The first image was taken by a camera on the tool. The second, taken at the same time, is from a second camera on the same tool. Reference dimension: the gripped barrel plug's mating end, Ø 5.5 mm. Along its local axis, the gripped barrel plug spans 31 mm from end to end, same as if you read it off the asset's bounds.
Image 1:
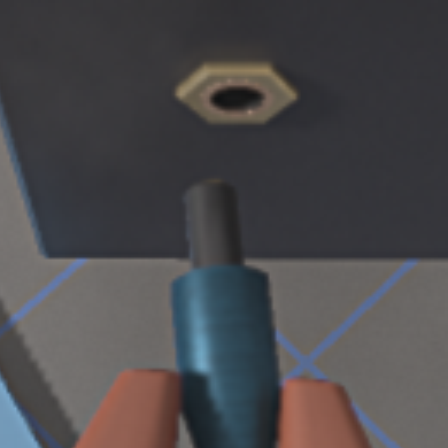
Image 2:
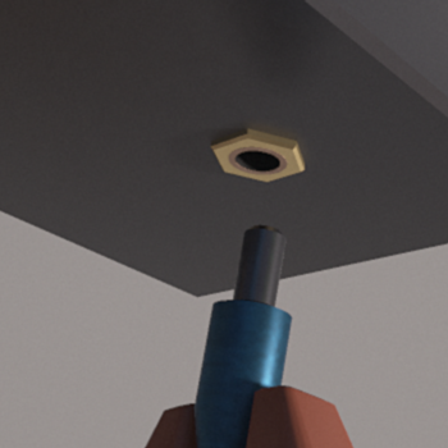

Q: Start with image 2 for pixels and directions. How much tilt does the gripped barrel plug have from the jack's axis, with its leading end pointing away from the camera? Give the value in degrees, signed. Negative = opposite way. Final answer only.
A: -4
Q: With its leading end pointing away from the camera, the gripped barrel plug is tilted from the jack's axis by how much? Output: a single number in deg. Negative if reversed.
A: -4
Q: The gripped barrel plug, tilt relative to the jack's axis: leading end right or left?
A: right
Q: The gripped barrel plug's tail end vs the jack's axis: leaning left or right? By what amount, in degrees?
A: left, 3 degrees
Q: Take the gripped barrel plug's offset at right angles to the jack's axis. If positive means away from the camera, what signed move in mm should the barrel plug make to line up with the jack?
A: +2.0 mm
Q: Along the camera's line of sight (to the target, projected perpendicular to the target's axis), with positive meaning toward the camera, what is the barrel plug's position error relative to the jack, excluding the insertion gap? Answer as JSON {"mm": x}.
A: {"mm": 2.0}
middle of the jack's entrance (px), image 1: (237, 99)
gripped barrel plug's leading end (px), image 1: (210, 187)
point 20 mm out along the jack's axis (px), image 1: (237, 269)
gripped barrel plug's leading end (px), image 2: (266, 230)
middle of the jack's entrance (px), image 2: (257, 161)
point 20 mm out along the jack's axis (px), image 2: (242, 301)
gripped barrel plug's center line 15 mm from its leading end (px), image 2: (247, 342)
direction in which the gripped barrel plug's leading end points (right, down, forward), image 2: [0.16, -0.96, 0.22]
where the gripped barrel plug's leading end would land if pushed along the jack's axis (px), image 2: (274, 155)
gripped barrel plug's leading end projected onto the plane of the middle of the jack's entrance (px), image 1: (210, 98)
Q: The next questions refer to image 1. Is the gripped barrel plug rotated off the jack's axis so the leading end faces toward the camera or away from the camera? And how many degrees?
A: away, 1 degree
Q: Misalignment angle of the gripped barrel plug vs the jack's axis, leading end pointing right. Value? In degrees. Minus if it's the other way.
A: -5
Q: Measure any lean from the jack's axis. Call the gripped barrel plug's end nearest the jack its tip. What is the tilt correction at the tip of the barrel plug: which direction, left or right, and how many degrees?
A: Right, 5°
